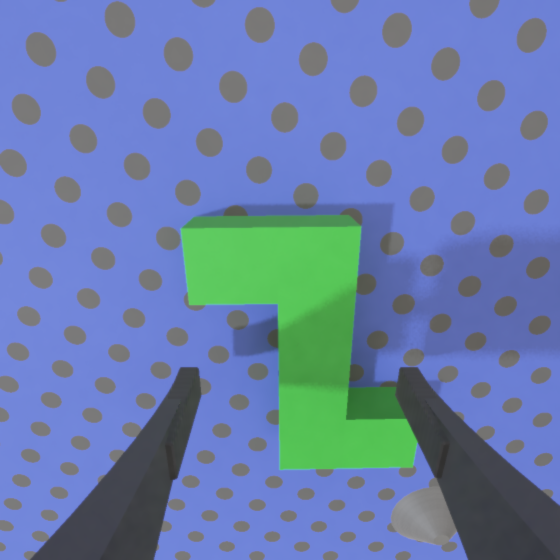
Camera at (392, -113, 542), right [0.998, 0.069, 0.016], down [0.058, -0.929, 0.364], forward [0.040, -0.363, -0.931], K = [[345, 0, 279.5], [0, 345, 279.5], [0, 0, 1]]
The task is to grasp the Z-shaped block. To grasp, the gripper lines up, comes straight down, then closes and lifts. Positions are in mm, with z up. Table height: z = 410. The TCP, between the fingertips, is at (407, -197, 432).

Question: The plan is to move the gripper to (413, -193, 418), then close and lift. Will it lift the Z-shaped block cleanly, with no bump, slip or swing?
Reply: Yes.

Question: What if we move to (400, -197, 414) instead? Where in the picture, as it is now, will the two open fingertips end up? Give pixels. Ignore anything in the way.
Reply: (192, 354) and (367, 354)

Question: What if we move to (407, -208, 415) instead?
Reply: (208, 376) and (379, 376)

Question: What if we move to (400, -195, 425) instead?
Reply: (186, 364) and (375, 364)
